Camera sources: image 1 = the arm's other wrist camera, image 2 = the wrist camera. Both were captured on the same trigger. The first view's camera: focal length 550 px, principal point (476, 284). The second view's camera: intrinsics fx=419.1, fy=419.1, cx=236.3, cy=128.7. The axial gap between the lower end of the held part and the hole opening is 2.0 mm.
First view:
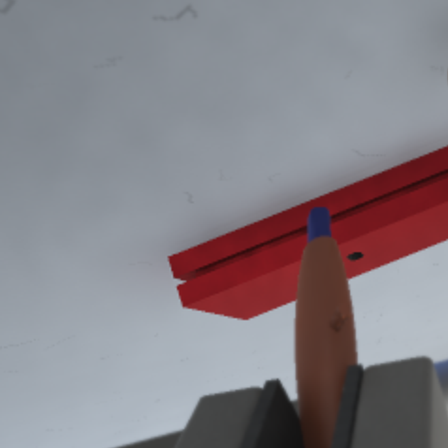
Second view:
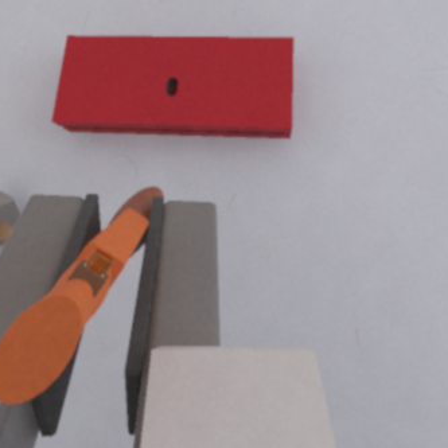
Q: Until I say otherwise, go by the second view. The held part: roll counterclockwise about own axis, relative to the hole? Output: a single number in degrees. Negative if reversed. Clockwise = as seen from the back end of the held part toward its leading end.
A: -31

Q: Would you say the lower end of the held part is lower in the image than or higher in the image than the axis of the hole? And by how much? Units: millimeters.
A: 35 mm lower
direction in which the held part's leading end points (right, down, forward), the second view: [-0.11, 0.06, 0.99]
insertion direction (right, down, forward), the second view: [0.08, 0.28, 0.96]
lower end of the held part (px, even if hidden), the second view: (146, 207)
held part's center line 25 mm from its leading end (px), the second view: (133, 223)

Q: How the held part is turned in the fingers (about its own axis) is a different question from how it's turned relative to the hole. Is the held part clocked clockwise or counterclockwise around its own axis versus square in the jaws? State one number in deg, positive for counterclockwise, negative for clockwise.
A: -31

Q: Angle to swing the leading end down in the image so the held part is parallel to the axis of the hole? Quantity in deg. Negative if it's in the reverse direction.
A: 13

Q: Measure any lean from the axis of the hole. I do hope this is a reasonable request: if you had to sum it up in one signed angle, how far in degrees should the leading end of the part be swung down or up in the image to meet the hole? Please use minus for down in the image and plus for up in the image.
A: -13°
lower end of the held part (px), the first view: (318, 215)
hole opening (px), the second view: (172, 86)

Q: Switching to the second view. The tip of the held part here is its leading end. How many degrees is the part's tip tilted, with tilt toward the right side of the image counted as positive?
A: -11°

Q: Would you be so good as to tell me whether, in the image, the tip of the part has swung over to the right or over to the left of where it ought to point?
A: It has swung 11° over to the left.
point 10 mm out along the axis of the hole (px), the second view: (163, 72)
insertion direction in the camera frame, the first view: [-0.37, -0.91, 0.17]
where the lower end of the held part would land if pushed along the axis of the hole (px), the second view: (148, 208)
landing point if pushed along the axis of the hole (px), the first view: (314, 204)
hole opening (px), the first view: (355, 256)

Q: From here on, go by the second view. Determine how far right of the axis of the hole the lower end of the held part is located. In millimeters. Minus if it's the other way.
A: -5
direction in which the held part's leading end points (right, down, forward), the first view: [-0.15, -0.91, 0.37]

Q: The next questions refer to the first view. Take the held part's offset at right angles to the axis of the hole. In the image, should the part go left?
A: No
